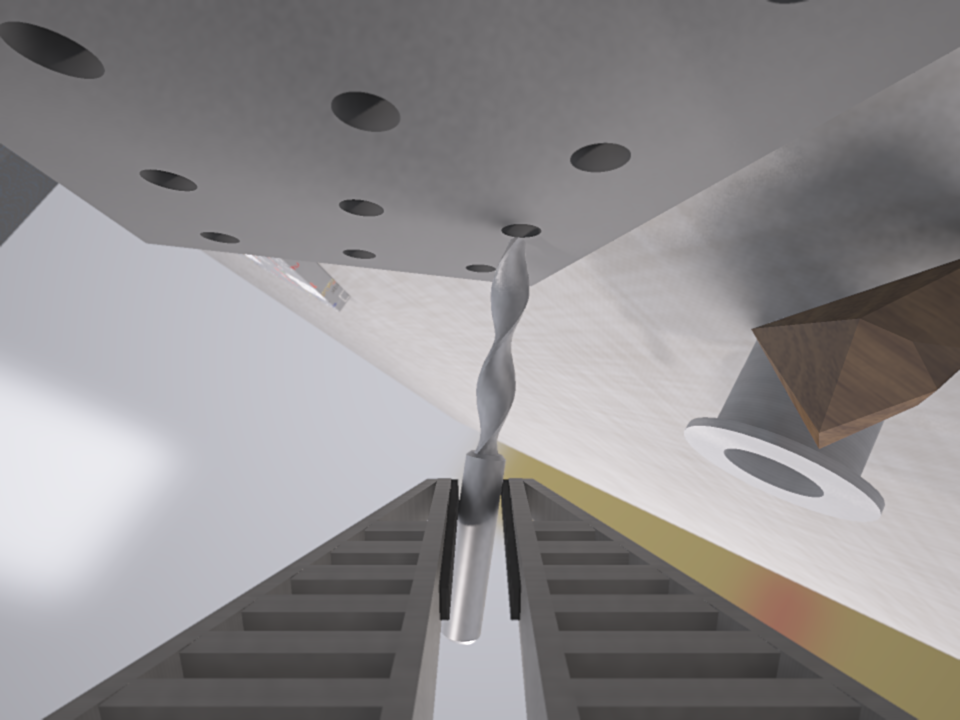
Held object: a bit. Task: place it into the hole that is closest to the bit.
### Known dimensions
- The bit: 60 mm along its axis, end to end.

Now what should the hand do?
Swing the bit's tail end 6 deg right, pivoting on its leading end. Shift the bit 0.6 mm right. Then guide it straight in.

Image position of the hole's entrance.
(521, 231)

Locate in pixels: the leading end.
(517, 244)

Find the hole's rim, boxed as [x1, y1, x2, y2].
[501, 223, 541, 237]

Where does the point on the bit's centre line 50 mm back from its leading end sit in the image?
(469, 566)

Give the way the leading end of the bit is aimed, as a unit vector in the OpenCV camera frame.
[0.15, -0.99, 0.08]

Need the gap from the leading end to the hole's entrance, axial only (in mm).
2.2 mm

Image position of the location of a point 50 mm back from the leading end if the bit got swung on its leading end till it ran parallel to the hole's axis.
(503, 568)

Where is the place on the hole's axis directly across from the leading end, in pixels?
(520, 244)

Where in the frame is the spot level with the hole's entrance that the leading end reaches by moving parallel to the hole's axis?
(517, 230)

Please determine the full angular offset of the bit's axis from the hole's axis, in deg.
6 deg
